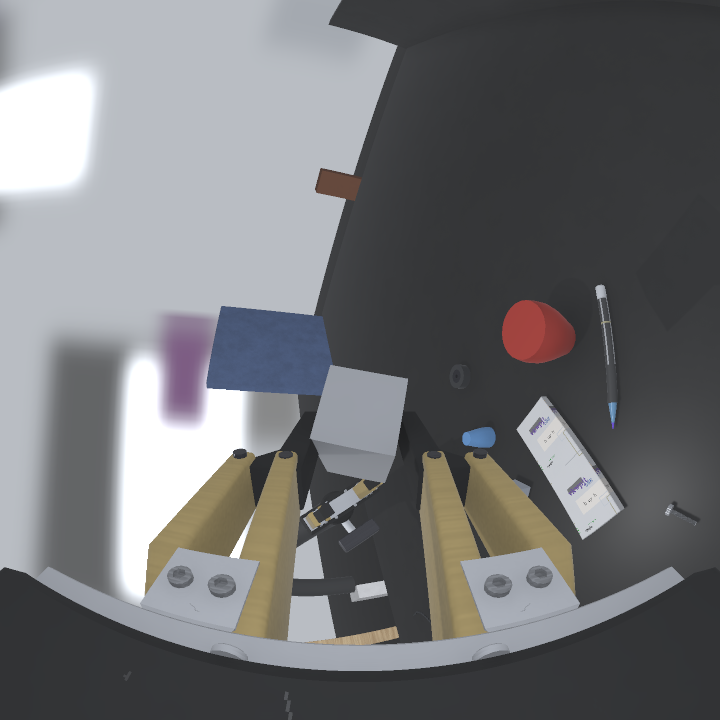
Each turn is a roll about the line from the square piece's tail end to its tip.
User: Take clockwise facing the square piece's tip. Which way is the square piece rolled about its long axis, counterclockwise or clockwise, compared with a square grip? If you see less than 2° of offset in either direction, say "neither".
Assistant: Counterclockwise
